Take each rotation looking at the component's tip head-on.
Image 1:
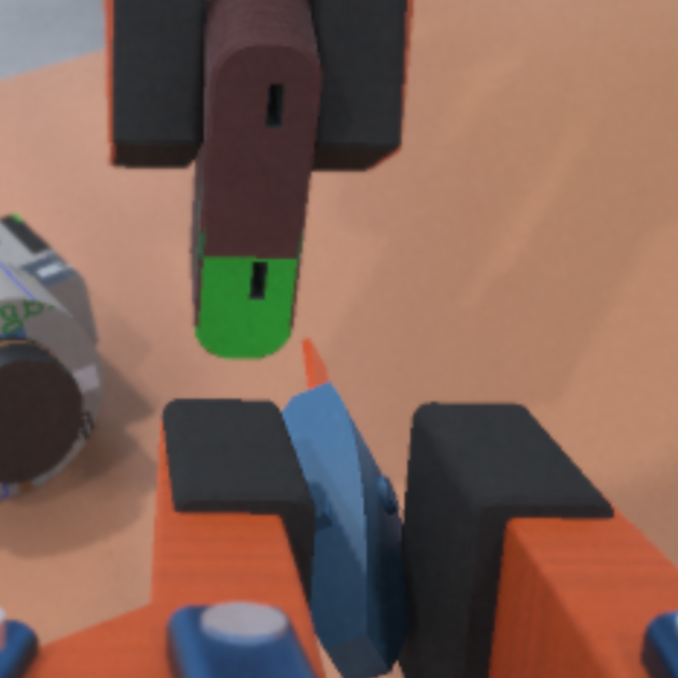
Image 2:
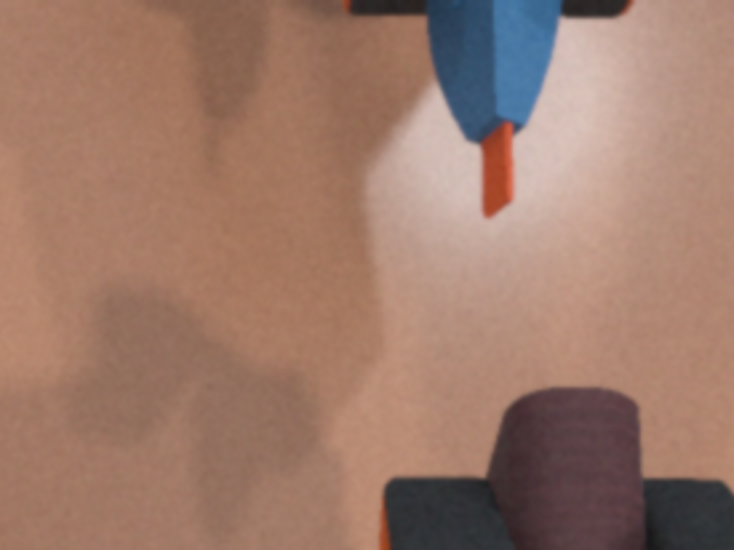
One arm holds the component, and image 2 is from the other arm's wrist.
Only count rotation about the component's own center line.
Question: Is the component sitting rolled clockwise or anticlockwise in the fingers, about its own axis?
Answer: Clockwise
